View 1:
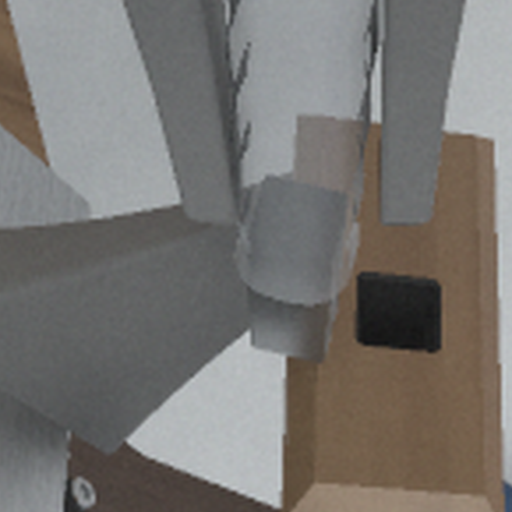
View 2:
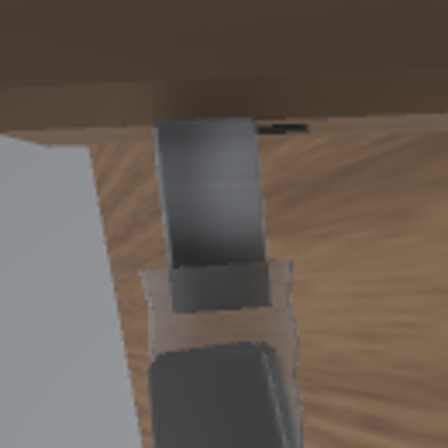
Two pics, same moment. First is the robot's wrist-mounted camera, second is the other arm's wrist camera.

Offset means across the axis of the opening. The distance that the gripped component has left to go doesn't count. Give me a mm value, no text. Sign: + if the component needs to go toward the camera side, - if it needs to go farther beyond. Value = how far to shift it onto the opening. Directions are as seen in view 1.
-4.2

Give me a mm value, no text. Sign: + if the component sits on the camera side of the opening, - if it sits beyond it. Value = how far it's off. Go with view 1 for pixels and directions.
4.2

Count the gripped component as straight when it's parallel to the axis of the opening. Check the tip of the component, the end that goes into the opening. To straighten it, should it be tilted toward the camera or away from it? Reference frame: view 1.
Away from it

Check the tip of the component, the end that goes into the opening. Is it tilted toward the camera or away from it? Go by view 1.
Toward the camera

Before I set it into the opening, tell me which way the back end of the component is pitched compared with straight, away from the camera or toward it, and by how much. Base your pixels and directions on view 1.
Away from the camera by 2°

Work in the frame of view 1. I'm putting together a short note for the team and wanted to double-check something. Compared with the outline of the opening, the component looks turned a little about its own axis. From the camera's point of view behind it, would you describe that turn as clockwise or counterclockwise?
Clockwise

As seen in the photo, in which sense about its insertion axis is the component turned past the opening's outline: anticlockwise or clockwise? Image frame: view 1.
clockwise

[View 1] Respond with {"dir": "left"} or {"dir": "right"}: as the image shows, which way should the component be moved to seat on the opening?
{"dir": "right"}

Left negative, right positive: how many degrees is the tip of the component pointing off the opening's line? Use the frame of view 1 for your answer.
2°

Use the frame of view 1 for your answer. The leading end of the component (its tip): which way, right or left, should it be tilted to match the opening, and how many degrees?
Left, 2°

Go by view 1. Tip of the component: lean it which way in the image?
Left

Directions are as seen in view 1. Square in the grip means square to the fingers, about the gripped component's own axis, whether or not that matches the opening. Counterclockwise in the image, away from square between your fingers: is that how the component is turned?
No
